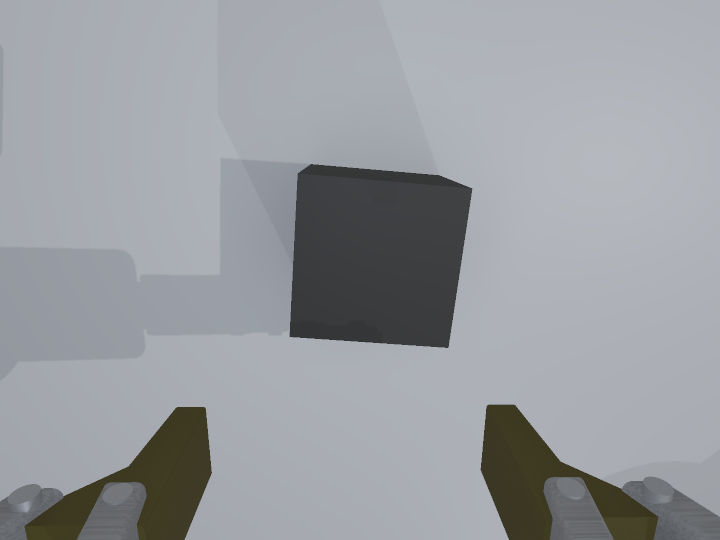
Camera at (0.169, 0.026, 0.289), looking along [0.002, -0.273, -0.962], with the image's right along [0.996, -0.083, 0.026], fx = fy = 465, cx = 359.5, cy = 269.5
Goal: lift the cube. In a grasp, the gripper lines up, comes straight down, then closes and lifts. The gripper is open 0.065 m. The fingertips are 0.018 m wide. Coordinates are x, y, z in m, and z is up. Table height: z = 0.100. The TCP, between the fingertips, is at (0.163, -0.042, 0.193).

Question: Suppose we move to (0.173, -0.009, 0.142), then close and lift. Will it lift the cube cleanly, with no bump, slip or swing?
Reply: Yes.
